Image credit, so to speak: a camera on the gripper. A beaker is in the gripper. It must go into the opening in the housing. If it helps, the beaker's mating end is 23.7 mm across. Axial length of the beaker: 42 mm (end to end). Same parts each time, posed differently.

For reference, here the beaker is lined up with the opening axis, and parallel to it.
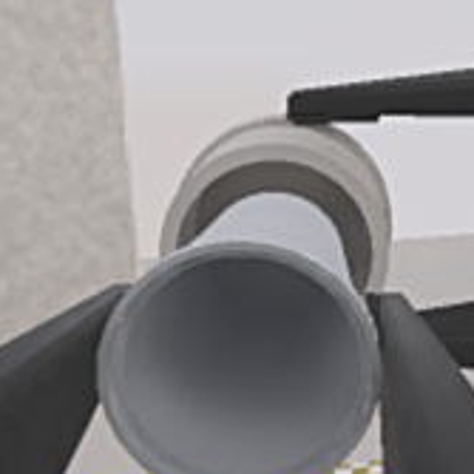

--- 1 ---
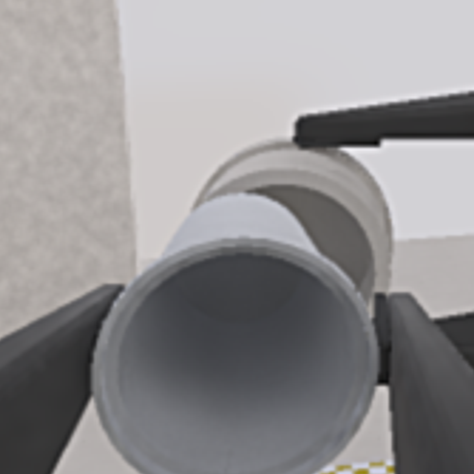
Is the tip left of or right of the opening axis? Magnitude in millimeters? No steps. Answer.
8 mm left
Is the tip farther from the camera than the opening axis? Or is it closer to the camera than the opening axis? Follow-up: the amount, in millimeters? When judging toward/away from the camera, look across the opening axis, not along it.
4 mm closer
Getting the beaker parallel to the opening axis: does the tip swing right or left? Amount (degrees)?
7° right
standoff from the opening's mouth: 10 mm

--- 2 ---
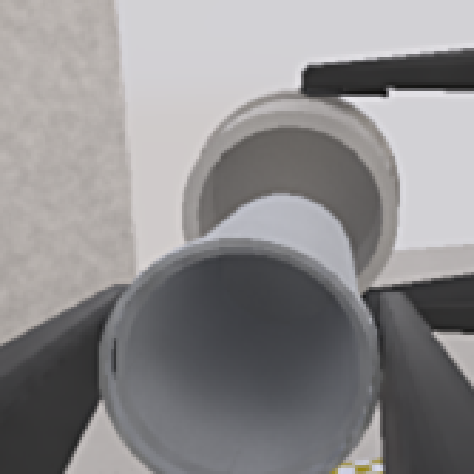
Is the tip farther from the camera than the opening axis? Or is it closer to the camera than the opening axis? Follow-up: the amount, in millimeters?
5 mm farther
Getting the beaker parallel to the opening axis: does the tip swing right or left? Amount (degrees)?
2° left
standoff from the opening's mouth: 11 mm

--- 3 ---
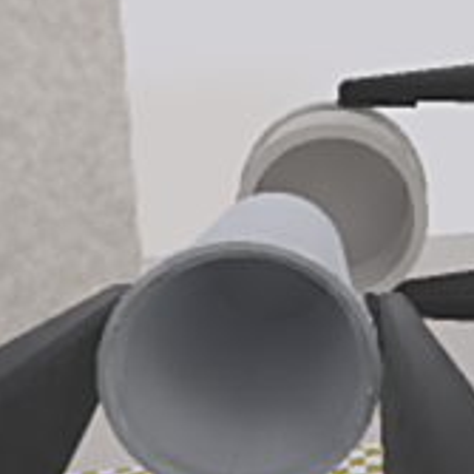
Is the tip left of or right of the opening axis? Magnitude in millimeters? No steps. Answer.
9 mm left
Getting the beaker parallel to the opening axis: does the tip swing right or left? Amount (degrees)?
0°
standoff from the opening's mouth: 26 mm
